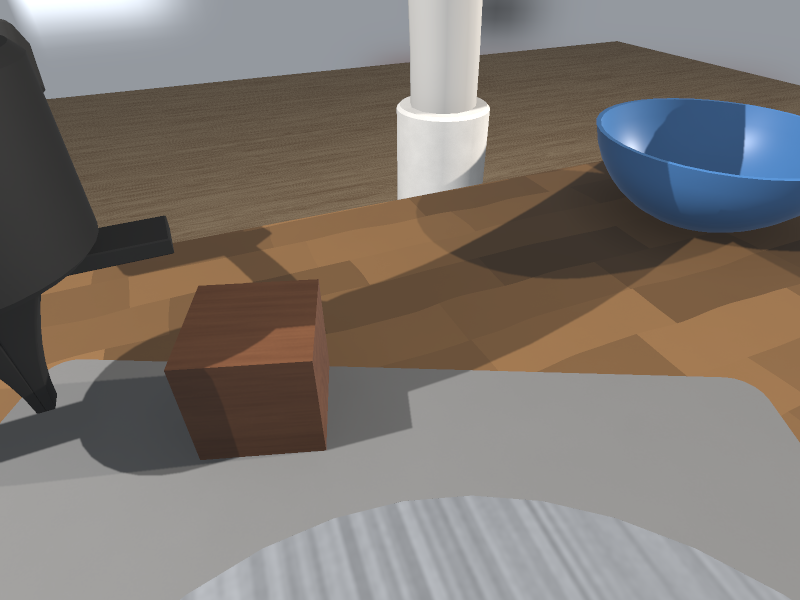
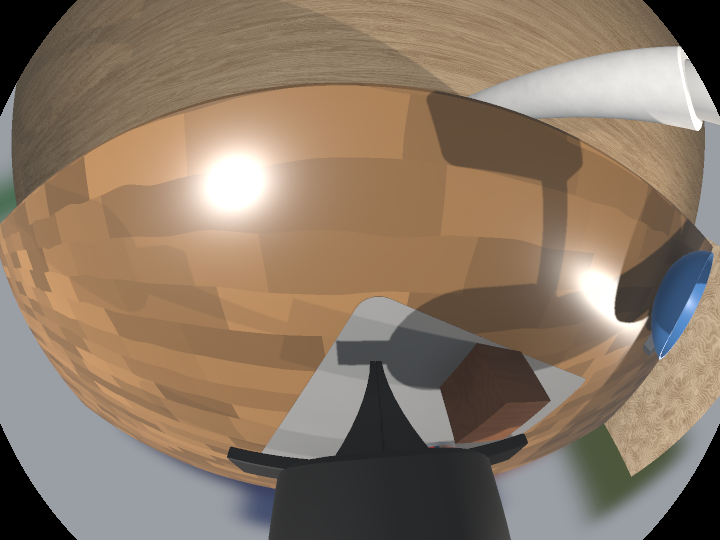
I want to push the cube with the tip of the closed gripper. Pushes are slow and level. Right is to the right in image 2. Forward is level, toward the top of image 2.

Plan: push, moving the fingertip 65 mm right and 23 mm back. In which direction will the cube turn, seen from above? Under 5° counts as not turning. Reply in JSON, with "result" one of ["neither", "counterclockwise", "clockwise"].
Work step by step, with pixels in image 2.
The push goes from [375, 364] to [471, 379].
In image 2, it goes mostly right.
The center of mass is at [493, 395]. Projected to the push's height, it's at [486, 381].
The push's line passes through the center of mass.
Pushing right, through the center of mass, slides it with almost no turn.
Answer: {"result": "neither"}
